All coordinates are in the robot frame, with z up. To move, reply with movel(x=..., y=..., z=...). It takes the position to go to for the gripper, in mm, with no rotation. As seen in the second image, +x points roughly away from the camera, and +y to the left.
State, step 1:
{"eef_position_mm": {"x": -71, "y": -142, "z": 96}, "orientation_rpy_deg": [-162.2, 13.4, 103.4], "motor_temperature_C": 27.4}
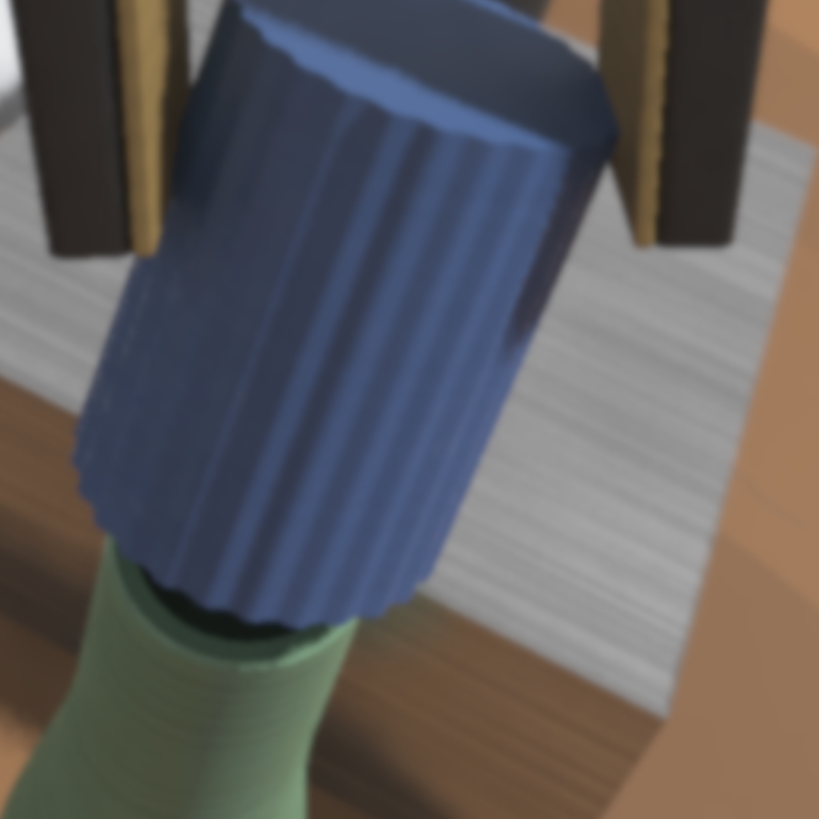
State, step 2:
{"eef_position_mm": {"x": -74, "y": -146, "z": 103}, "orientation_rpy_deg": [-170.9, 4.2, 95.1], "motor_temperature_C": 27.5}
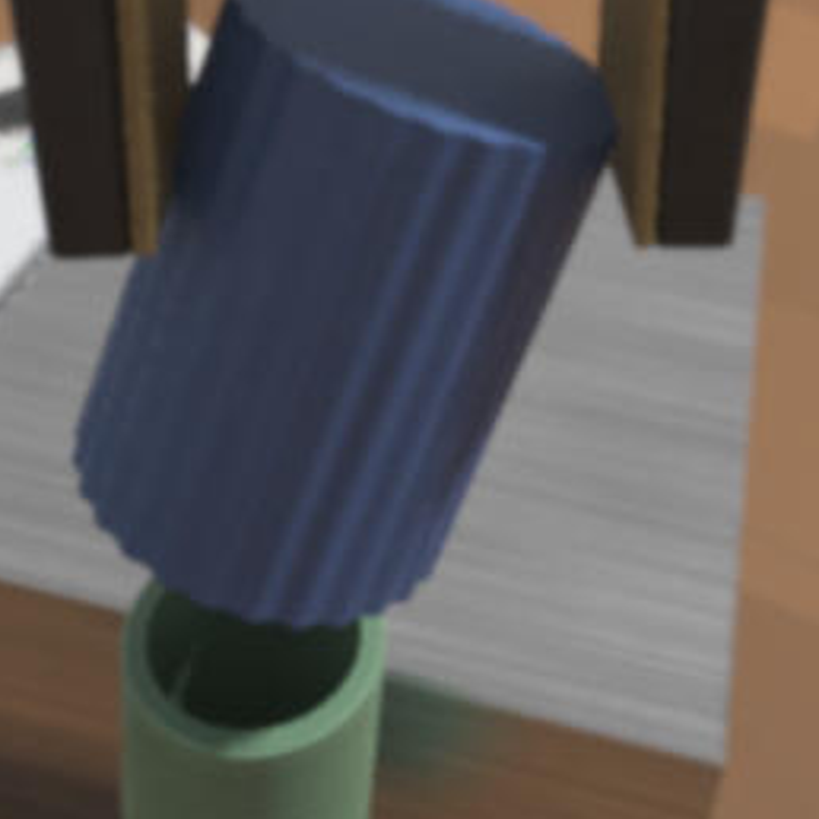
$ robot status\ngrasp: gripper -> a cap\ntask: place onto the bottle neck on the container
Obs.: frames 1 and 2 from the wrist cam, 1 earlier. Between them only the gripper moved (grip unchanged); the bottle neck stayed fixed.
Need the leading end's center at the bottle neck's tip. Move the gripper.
movel(x=-75, y=-146, z=92)
